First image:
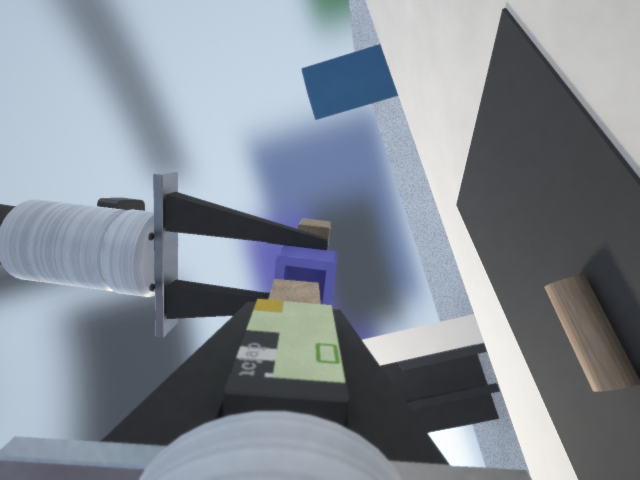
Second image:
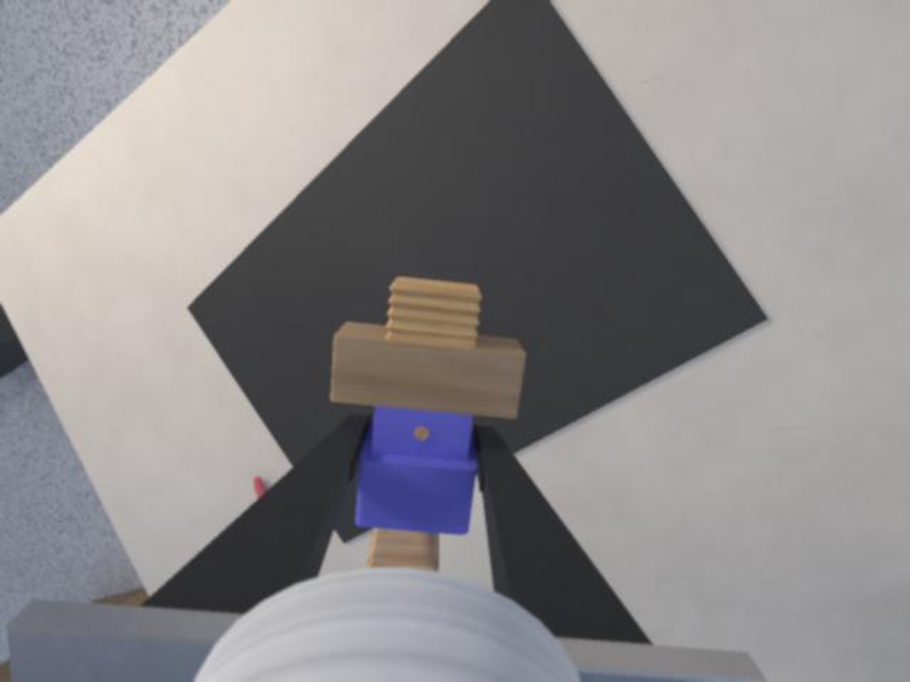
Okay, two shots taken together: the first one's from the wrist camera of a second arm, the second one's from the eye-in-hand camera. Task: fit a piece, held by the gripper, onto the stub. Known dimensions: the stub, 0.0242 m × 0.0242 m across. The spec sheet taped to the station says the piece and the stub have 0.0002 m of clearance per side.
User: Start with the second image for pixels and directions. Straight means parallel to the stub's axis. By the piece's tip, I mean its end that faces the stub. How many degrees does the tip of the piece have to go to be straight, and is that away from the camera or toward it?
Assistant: 6°, away from the camera
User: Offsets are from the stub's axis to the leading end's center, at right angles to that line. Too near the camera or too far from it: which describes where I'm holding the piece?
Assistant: Too far from it.
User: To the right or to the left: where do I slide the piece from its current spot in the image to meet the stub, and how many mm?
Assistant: To the left, 3.2 mm
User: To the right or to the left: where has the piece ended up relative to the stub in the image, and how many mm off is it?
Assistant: To the right, 3.2 mm
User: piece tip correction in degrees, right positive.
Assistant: 4
